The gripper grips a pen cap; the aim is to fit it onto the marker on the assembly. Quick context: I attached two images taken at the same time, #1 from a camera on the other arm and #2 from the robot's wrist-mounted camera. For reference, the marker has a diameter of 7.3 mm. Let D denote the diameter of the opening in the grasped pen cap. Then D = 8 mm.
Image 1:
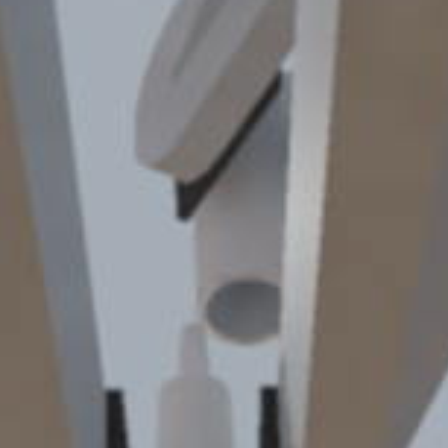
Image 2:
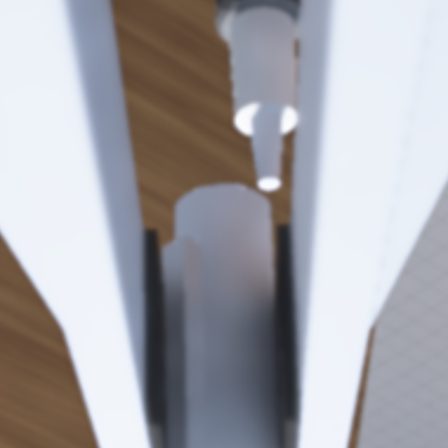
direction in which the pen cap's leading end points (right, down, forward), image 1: [0.02, 0.81, -0.58]
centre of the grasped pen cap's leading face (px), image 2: [222, 207]
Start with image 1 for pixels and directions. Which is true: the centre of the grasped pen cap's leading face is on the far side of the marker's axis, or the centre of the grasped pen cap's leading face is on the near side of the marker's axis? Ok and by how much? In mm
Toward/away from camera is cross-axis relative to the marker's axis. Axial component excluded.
1.2 mm to the far side
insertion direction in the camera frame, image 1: [0.02, 0.81, -0.58]
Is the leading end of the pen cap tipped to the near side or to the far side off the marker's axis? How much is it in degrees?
0°
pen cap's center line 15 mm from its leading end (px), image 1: [243, 197]
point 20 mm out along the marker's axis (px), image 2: [277, 355]
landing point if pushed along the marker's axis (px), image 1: [249, 338]
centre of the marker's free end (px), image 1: [192, 330]
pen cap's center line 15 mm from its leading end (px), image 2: [226, 337]
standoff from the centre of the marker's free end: 3.4 mm
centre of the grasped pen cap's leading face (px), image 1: [248, 310]
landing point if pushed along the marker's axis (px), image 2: [221, 178]
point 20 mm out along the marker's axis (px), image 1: [189, 178]
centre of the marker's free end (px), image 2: [269, 184]
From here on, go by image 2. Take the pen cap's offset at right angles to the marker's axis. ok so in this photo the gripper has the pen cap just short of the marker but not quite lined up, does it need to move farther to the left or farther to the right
farther to the right
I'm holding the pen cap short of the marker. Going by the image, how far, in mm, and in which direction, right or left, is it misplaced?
5.0 mm, left
